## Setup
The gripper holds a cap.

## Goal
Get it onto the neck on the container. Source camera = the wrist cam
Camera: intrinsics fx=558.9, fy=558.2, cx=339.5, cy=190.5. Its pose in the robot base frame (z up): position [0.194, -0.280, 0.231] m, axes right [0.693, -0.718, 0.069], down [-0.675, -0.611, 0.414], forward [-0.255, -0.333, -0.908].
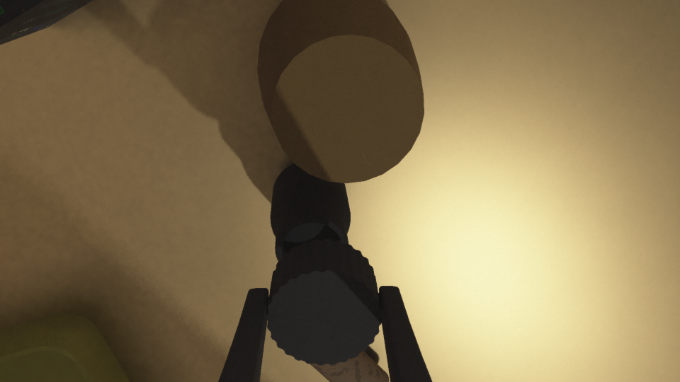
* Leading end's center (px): [323, 285]
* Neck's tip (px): [312, 249]
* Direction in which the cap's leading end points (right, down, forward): [-0.04, -0.40, 0.91]
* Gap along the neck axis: 25.0 mm
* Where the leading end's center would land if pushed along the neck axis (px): [320, 247]
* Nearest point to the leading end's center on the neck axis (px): [313, 287]
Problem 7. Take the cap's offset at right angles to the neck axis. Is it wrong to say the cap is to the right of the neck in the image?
No
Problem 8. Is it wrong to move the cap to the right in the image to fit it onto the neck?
Yes
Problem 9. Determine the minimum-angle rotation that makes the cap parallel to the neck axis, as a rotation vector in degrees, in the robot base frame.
[2, 1, 0]
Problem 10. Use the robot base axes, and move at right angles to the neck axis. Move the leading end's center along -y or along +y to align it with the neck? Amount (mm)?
+y, 1.8 mm
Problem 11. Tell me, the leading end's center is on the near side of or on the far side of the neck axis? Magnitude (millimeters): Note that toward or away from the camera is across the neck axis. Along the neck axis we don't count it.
Near side, 0.7 mm
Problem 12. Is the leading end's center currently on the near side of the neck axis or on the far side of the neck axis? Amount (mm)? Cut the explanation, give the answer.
Near side, 0.7 mm
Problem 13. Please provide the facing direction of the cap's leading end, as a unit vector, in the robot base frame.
[0.01, -0.03, -1.00]
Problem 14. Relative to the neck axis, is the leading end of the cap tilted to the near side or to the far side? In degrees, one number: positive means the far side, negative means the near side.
1
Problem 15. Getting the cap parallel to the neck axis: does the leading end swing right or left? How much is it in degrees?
Left, 2 degrees
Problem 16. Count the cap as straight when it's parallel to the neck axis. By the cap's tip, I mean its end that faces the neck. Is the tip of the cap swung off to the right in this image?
Yes.
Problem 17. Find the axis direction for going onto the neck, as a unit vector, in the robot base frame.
[0.00, 0.00, -1.00]
